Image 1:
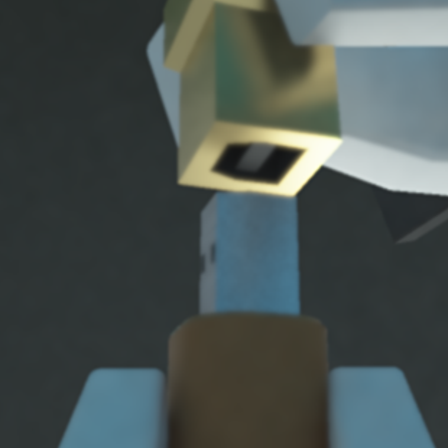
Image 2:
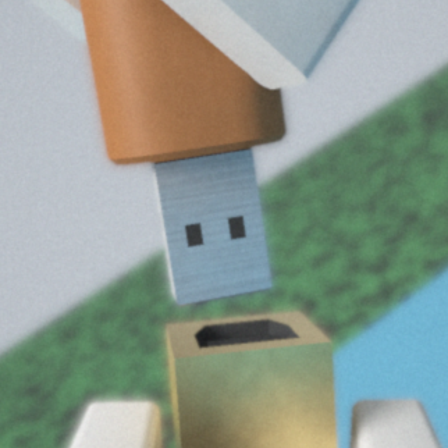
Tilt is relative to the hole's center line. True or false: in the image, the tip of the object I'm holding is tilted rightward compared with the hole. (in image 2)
True
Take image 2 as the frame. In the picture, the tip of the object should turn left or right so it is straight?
left
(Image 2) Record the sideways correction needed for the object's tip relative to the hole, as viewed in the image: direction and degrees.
Left, 5°
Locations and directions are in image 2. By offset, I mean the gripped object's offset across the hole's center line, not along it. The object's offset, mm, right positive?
-1.8 mm
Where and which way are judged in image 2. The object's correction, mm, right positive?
1.8 mm
